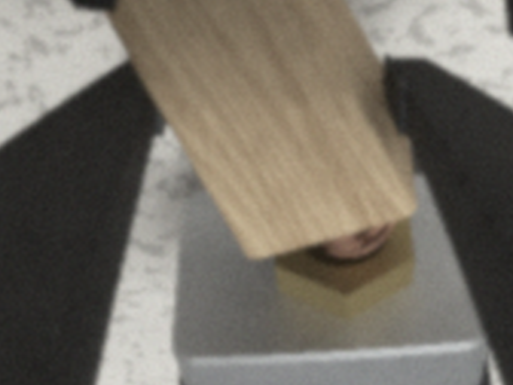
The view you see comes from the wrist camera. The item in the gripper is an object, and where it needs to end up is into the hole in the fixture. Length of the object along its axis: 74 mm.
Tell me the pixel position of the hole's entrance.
(343, 229)
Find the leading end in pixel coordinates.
(357, 223)
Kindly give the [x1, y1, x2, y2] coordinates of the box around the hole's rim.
[298, 194, 388, 267]
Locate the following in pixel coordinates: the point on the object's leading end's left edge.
(320, 233)
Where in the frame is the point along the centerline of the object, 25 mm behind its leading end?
(306, 137)
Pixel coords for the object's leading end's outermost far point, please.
(355, 193)
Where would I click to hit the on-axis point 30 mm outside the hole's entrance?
(336, 118)
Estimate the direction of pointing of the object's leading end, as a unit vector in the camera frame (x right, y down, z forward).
[0.42, 0.68, 0.61]
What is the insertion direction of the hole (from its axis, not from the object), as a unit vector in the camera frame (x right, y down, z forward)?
[0.11, 0.72, 0.68]
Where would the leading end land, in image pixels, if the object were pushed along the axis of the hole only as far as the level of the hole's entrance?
(357, 232)
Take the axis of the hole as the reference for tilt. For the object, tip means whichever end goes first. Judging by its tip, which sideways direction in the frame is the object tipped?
Right
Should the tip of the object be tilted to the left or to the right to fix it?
The tip should be tilted to the left.
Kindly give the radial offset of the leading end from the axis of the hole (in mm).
2.8
